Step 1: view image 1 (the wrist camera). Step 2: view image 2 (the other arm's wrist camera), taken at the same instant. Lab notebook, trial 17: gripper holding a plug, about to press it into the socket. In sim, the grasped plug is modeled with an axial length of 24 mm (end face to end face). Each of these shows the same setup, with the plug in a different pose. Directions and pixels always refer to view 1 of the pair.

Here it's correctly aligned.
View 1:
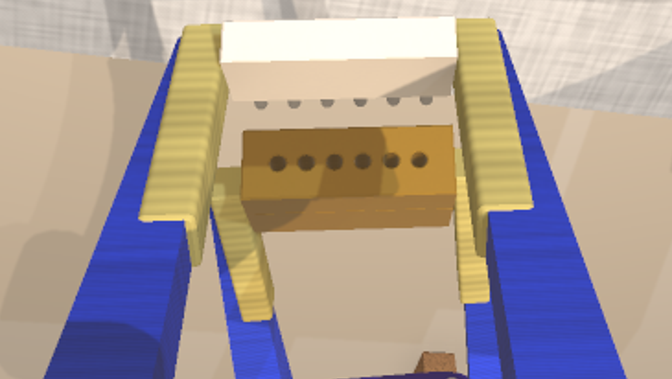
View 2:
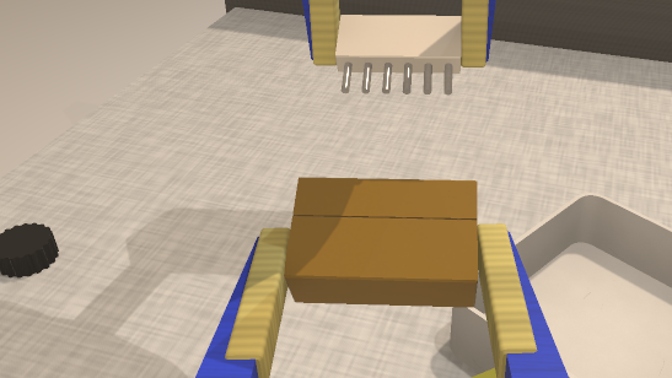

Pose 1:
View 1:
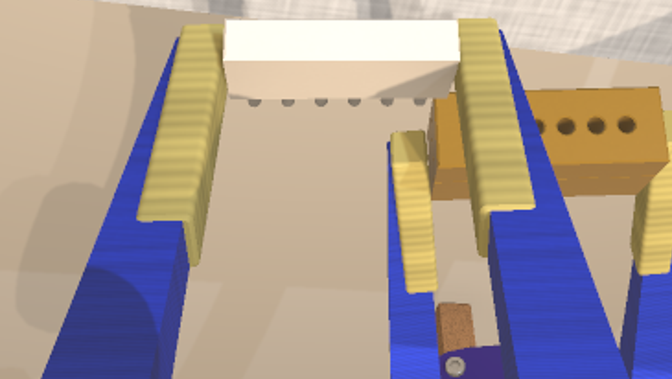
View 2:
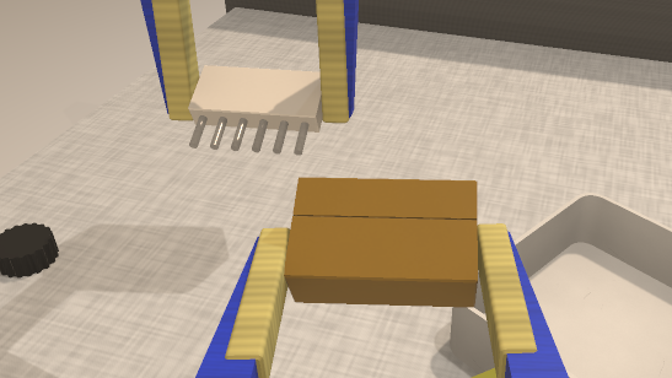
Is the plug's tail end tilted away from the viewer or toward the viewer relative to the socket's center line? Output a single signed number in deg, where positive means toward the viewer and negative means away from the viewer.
-3
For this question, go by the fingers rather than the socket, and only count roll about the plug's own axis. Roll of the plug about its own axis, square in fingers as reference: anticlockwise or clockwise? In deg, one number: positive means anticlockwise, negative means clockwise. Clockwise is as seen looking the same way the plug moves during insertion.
0
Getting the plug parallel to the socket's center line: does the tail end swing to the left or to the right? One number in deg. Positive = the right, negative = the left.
-3
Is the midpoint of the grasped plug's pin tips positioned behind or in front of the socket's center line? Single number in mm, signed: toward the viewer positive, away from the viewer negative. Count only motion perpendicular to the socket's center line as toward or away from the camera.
+7.5
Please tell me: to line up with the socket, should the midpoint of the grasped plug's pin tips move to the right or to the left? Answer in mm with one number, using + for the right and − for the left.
+34.1
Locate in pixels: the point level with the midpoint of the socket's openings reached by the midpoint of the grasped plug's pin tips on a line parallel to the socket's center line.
(340, 124)

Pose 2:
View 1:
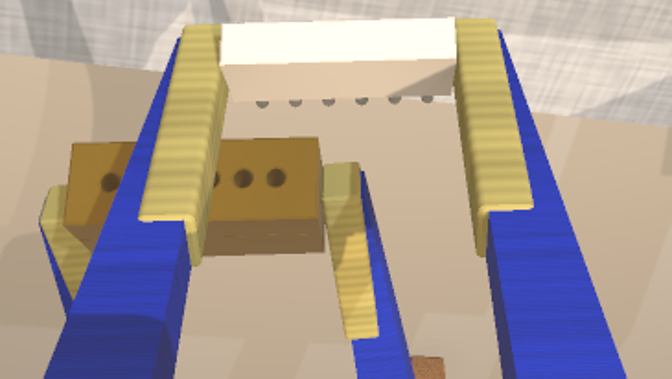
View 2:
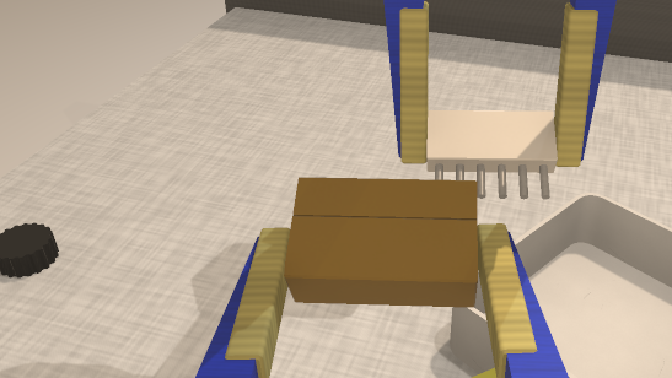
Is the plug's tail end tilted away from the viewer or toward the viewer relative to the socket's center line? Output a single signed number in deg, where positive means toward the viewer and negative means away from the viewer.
+1
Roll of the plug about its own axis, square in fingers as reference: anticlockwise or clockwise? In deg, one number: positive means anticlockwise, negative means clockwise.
0
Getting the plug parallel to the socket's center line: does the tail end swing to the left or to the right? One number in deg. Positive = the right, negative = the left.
+1
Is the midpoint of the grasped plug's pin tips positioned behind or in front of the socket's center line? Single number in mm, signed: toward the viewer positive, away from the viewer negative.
-3.1
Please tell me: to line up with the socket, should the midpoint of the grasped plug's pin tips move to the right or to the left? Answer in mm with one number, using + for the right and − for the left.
-25.6
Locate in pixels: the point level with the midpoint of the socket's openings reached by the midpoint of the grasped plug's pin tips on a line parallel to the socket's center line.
(346, 113)
